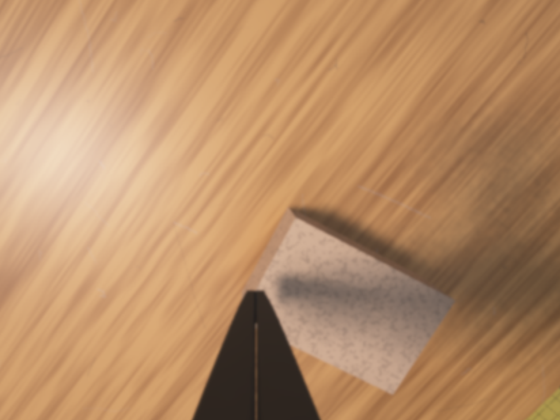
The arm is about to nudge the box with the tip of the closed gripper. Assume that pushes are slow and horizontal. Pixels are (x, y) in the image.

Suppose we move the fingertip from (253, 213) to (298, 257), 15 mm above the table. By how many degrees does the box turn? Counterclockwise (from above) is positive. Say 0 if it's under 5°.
0
